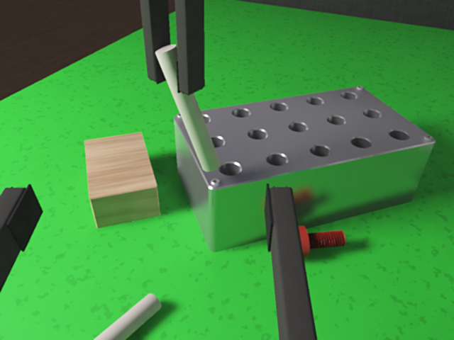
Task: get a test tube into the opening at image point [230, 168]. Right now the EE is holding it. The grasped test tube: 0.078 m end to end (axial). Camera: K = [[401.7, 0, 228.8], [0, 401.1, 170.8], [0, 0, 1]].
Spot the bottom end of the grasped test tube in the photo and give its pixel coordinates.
(211, 167)
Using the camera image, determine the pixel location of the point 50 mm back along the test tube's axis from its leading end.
(184, 96)
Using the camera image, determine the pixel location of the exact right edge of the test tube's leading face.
(219, 164)
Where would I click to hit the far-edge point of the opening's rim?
(230, 162)
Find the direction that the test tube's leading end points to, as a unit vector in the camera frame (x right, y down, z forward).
[0.29, 0.80, 0.52]
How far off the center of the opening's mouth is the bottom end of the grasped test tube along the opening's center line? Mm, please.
12 mm
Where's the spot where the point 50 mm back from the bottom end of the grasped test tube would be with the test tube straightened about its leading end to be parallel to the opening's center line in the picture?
(211, 95)
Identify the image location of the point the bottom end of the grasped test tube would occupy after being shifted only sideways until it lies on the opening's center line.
(230, 154)
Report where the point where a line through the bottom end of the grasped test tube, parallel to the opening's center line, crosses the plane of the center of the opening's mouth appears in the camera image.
(212, 181)
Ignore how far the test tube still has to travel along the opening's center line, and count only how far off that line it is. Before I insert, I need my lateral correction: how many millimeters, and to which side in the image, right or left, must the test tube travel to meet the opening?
12 mm, right
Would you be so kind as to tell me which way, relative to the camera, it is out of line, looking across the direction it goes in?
Toward the camera
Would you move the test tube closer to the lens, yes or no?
No
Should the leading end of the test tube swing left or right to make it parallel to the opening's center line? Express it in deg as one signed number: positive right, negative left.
-18
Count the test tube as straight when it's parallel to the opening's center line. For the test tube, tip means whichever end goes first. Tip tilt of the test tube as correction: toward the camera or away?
As correction, the tip should be tilted 5° away from the camera.
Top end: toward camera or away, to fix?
toward
